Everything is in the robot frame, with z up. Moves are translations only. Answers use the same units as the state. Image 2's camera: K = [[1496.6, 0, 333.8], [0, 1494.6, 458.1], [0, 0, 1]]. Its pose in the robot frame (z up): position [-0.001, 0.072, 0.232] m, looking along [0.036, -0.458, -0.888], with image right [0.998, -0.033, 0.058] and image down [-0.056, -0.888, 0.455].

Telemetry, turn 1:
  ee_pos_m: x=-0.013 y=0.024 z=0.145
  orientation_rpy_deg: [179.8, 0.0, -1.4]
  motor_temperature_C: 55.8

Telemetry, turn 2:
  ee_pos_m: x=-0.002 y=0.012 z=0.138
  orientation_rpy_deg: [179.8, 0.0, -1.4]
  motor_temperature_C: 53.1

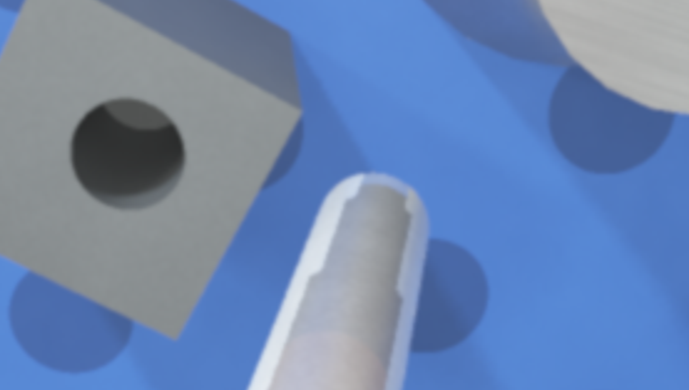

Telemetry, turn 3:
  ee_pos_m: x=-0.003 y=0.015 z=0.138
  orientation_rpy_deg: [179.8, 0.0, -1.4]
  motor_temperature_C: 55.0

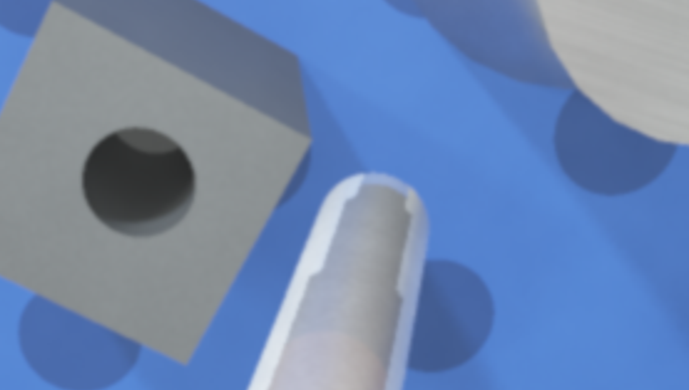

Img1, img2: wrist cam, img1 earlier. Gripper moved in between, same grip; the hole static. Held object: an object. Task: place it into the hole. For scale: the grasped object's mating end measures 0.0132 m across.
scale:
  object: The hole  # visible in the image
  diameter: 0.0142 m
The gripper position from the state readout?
x=-0.003 y=0.015 z=0.138
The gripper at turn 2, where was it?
x=-0.002 y=0.012 z=0.138
